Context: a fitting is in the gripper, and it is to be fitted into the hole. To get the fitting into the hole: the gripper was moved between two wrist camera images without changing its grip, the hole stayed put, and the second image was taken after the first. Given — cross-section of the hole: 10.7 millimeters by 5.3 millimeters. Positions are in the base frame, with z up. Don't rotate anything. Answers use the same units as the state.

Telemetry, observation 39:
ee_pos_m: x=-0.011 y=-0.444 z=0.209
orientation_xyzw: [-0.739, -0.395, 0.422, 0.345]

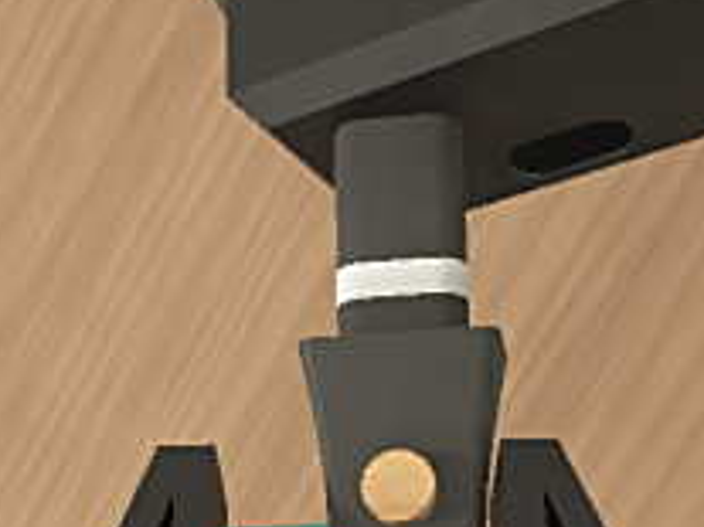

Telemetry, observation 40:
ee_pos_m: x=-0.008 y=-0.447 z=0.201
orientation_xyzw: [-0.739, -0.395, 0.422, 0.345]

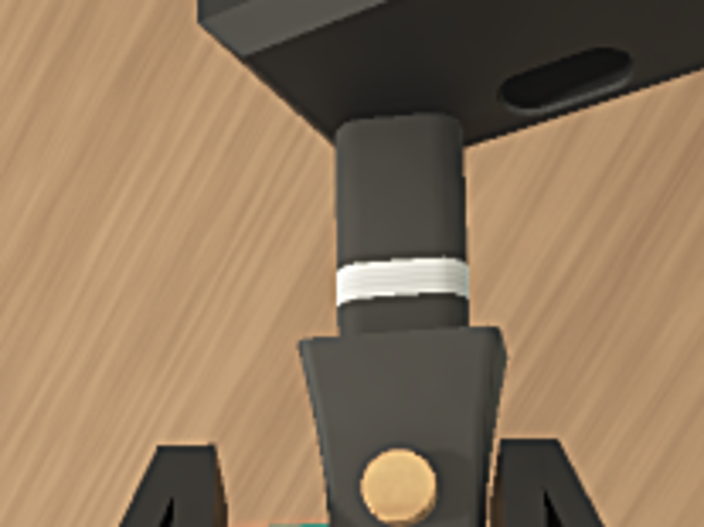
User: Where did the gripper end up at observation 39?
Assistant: x=-0.011 y=-0.444 z=0.209
